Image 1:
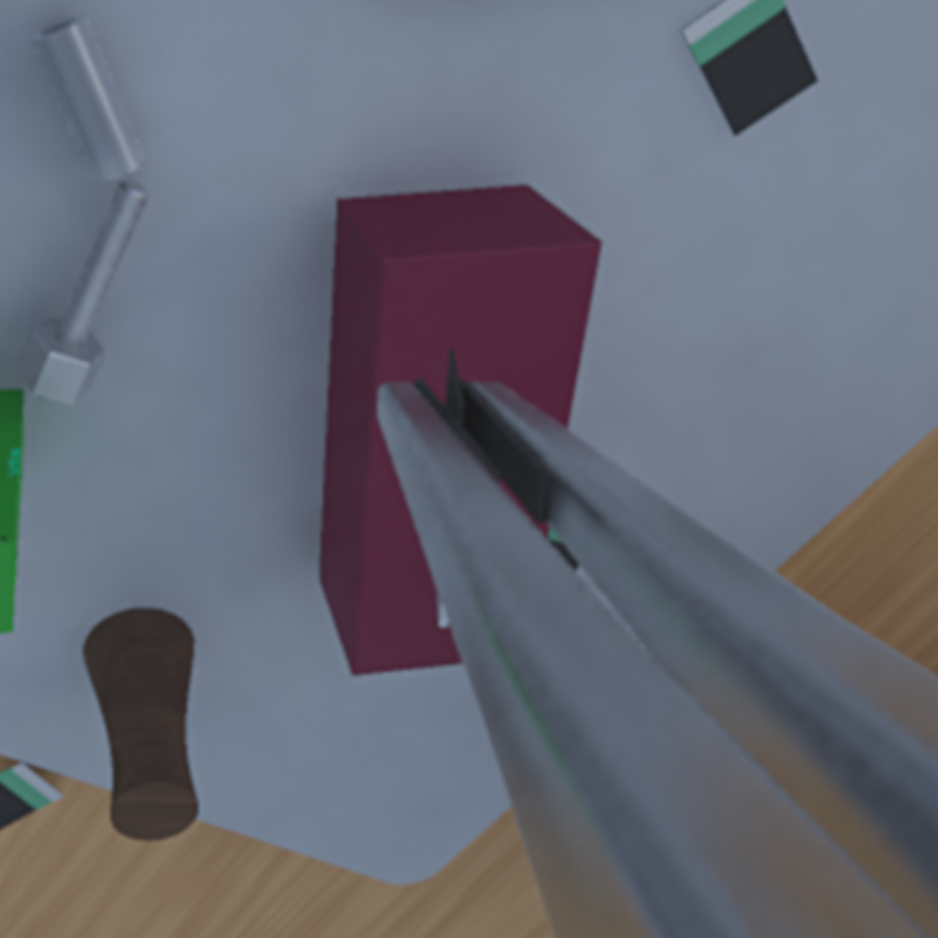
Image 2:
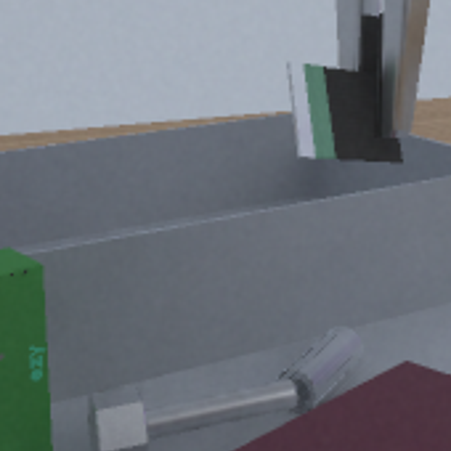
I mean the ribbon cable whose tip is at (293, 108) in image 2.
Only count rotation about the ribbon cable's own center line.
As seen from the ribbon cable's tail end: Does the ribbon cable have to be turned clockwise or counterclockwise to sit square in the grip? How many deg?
counterclockwise, 16°
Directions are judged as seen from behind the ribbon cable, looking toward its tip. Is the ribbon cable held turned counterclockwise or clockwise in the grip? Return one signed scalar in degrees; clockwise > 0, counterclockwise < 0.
16
